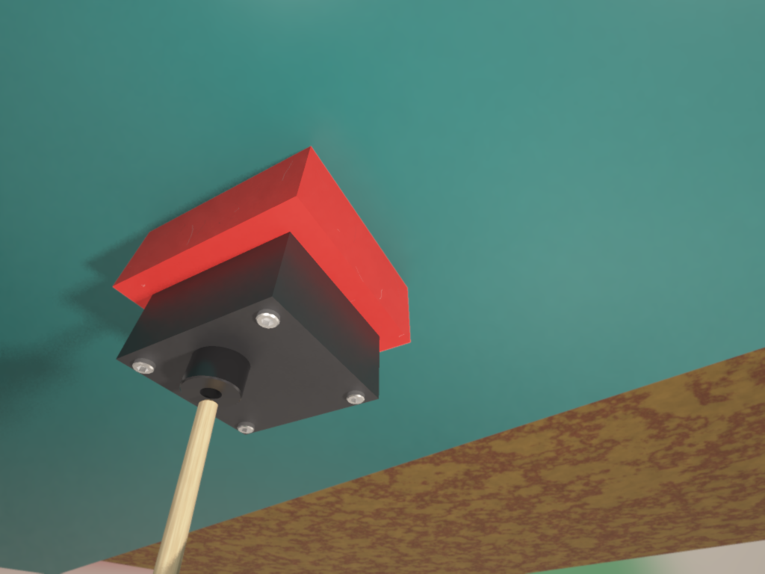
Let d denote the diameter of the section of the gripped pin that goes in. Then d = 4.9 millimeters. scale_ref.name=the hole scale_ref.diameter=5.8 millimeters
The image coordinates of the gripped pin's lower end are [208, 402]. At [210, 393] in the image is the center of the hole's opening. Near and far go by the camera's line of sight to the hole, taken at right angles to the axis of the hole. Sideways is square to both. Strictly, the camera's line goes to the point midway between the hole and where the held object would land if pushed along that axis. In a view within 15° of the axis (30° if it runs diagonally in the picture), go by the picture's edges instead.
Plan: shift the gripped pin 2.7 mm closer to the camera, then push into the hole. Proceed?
No. Tilt the gripped pin's rear end 4 degrees left and 3 degrees farther from the camera, pivoting on its tip. Then make that move, and push it straight in.
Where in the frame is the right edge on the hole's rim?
[221, 395]
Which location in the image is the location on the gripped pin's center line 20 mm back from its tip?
[190, 477]
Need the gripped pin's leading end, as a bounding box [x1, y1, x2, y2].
[202, 399, 215, 405]
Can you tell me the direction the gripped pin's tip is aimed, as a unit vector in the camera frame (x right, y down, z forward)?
[-0.09, -0.70, 0.71]
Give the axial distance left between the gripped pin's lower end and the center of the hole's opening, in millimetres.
1.2
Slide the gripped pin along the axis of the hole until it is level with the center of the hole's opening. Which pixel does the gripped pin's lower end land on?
[210, 398]
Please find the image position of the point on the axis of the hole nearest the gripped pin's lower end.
[209, 397]
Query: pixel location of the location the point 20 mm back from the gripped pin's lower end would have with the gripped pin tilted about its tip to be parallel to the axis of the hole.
[183, 477]
